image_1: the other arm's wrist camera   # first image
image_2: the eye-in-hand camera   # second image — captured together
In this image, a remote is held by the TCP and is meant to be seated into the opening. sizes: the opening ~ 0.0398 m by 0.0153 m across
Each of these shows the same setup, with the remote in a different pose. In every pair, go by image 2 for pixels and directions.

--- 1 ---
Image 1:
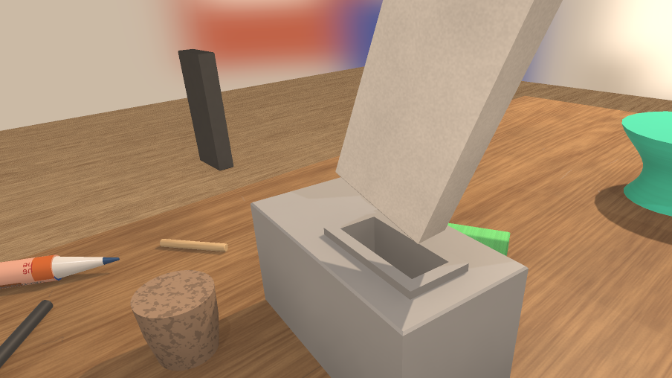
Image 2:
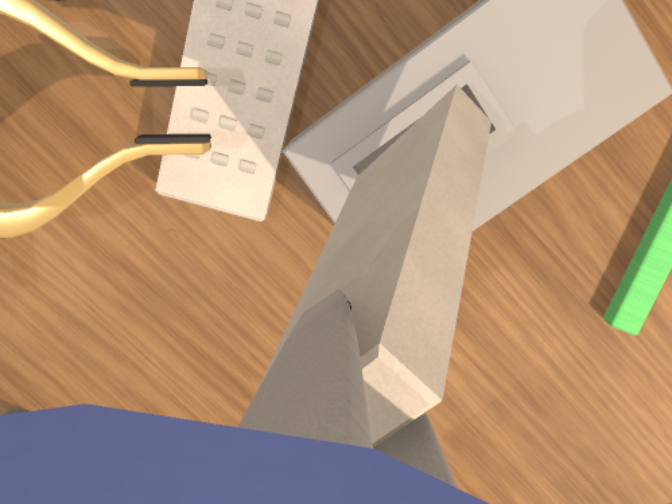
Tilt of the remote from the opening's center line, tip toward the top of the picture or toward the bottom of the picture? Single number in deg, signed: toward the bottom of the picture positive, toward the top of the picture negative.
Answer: -17

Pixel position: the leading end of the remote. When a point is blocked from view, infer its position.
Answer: [422, 148]

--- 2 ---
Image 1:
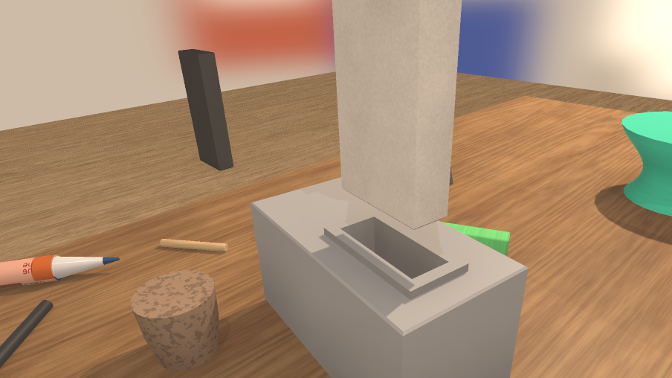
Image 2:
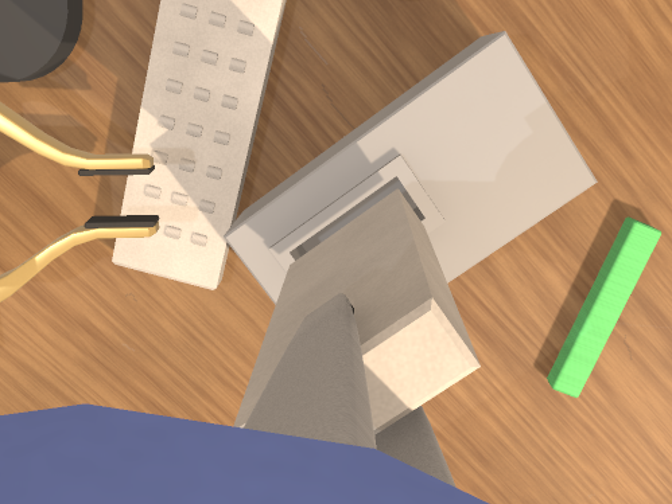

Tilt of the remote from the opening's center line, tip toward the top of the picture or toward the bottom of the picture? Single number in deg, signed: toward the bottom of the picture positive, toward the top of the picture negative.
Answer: 0

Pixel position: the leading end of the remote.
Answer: [356, 245]

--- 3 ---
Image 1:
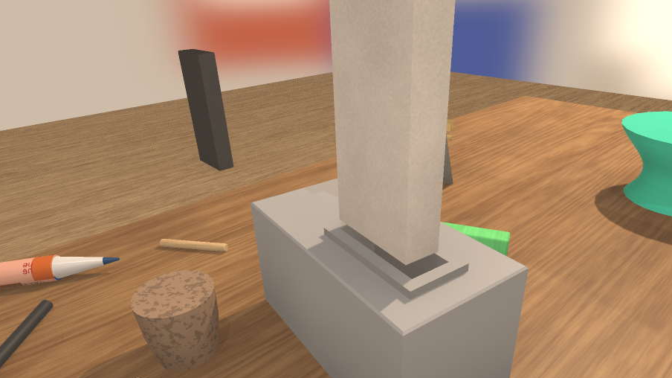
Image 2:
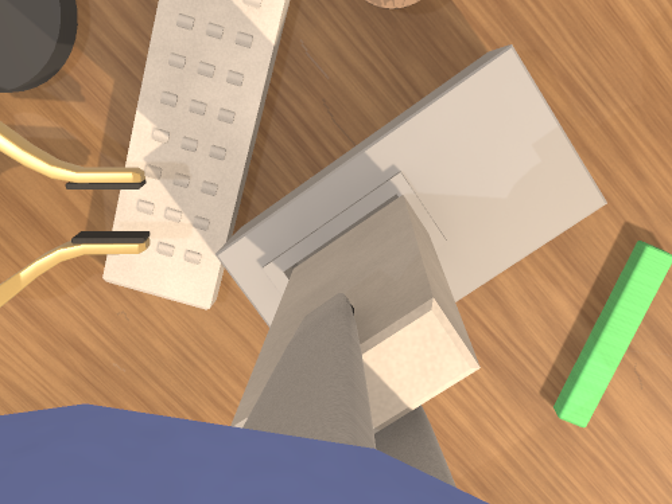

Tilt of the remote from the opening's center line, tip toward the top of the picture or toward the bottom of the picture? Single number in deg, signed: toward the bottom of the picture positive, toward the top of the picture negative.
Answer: -1

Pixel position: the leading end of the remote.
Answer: [360, 250]

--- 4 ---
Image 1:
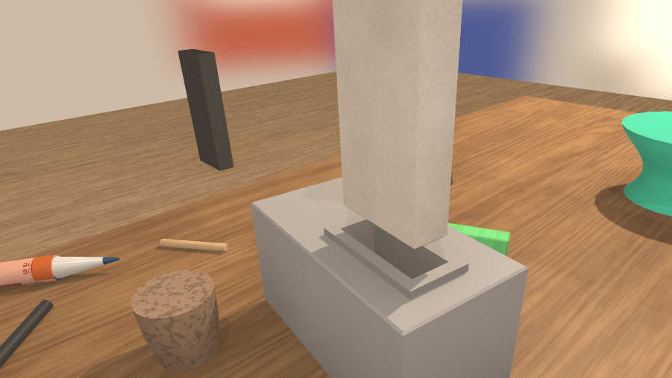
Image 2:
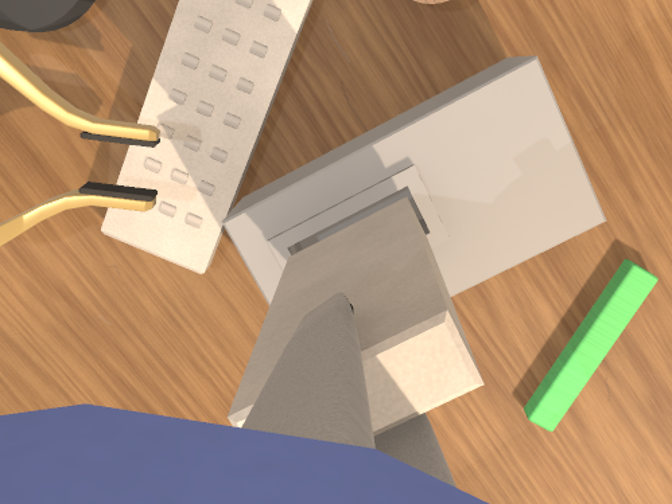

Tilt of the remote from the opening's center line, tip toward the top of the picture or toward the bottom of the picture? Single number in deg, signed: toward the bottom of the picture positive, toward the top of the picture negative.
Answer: 0

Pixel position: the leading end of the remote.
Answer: [357, 246]

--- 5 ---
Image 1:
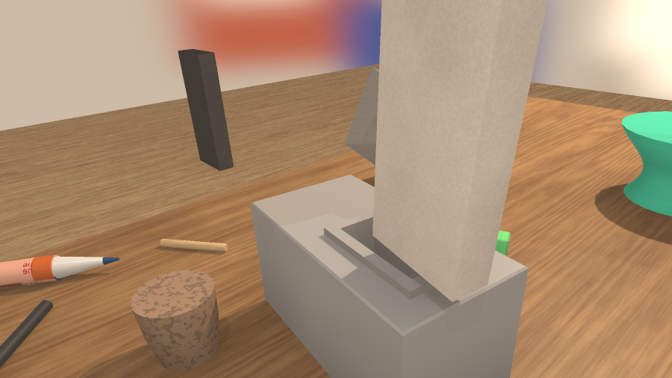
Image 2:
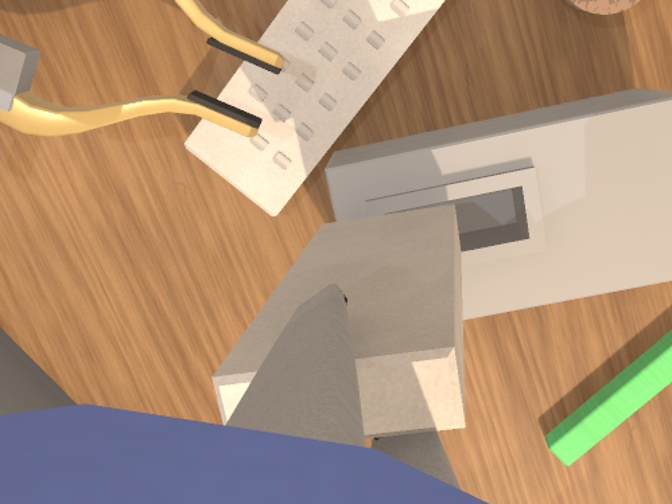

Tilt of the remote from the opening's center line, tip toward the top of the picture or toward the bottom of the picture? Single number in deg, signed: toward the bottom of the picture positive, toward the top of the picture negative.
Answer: -1

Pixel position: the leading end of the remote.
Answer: [391, 236]
